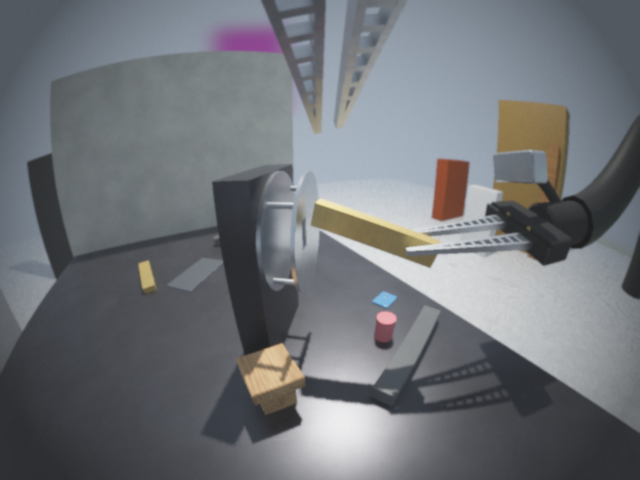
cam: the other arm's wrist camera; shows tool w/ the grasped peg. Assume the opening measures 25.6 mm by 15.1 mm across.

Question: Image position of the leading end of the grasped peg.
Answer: [314, 211]

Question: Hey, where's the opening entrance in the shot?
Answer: [304, 234]

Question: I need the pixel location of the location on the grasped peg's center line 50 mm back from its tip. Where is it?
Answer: [368, 230]

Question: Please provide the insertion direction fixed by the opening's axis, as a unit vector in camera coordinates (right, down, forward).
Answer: [-0.99, -0.05, 0.15]

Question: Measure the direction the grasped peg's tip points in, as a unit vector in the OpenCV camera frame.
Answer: [-0.92, -0.33, 0.19]

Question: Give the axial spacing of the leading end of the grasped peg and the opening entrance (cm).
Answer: 0.52 cm

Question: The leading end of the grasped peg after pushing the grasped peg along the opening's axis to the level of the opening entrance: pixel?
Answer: [308, 211]

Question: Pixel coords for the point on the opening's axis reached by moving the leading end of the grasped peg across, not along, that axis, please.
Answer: [310, 234]

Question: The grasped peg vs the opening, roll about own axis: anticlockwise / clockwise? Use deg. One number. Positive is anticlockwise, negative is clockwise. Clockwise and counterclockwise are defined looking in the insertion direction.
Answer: 6

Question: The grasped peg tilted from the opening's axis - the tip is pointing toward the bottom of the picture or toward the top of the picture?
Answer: up

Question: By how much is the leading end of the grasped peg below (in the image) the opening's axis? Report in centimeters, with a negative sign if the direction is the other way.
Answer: -1.97

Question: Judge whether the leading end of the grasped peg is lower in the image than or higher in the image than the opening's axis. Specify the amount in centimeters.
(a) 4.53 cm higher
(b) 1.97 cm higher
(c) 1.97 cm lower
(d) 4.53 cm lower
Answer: b

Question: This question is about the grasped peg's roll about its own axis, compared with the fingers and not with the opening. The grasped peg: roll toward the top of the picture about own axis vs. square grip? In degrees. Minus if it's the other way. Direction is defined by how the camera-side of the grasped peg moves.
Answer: -4

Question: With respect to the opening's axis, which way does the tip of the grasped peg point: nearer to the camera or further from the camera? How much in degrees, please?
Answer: further, 4°

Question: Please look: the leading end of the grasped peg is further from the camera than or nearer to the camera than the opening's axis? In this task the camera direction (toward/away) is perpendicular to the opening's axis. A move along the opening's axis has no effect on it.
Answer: further
